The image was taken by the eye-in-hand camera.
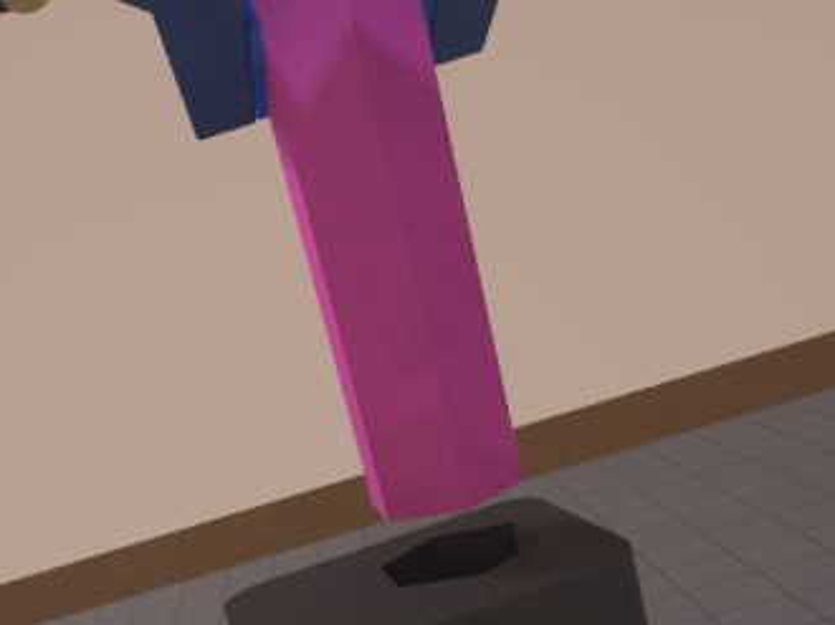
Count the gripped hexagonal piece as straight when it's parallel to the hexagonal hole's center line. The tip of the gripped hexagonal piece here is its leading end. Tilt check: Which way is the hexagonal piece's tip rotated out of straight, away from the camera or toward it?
The tip is rotated 2° away from the camera.

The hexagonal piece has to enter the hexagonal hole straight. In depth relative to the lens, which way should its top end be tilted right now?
Away from the lens
